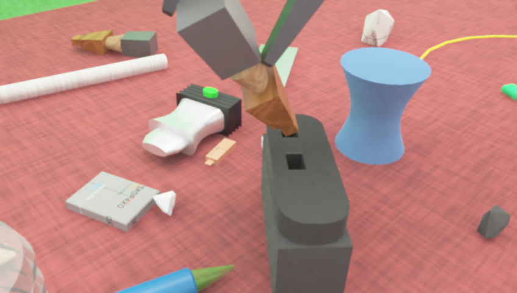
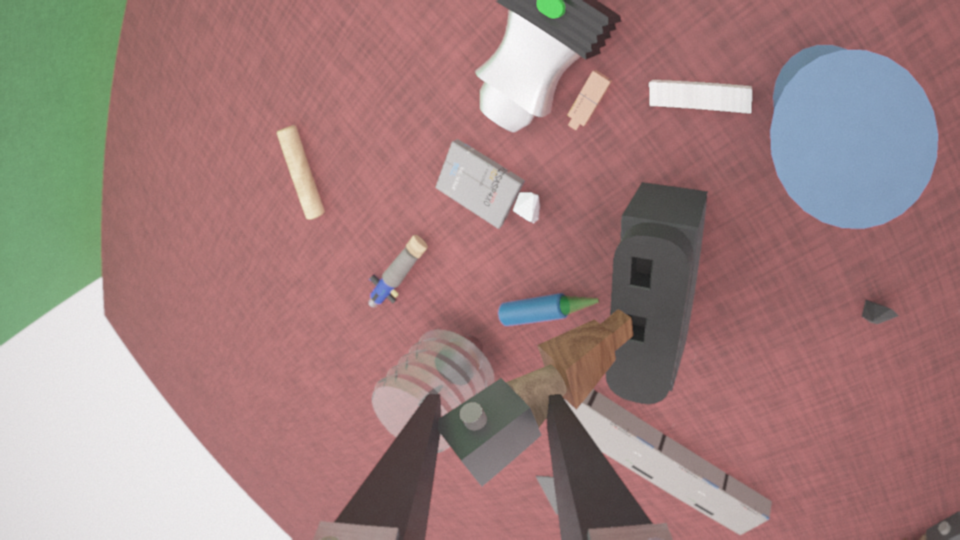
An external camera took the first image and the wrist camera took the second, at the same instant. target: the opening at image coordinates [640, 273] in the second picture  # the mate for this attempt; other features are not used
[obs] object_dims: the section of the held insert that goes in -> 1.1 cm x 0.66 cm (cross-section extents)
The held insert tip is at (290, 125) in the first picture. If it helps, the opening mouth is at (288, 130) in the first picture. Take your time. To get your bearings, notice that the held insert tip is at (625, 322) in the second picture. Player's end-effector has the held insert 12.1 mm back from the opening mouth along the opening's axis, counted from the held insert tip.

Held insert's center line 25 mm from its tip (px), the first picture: (267, 93)
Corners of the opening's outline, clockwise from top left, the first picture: (279, 123), (294, 123), (298, 136), (282, 136)
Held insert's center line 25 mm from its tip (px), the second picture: (576, 363)
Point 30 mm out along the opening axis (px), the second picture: (620, 318)
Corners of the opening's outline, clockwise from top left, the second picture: (631, 257), (652, 260), (649, 289), (629, 285)
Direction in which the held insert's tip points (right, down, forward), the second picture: [0.79, -0.56, 0.24]
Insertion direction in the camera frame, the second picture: [0.48, -0.48, 0.73]
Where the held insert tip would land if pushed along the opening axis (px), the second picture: (633, 304)
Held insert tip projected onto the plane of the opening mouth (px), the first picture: (288, 146)
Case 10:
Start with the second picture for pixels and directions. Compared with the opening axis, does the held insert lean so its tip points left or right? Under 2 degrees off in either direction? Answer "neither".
Right
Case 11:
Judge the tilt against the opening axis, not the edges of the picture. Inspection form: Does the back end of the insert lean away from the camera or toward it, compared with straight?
The back end leans 26.0° away from the camera.
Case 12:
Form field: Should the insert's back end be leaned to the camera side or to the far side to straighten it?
The back end should be leaned 26.0° to the camera side.
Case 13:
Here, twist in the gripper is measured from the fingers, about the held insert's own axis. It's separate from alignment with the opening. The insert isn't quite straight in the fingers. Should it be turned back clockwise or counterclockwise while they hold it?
It should be turned back clockwise, 24.9 degrees.
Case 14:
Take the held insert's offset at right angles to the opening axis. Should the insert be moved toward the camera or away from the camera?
toward the camera
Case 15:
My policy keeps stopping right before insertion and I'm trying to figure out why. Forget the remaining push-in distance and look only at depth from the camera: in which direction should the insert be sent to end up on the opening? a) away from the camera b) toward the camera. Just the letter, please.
b
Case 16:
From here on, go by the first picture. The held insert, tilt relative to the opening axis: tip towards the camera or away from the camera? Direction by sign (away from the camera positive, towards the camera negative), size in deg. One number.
23.2
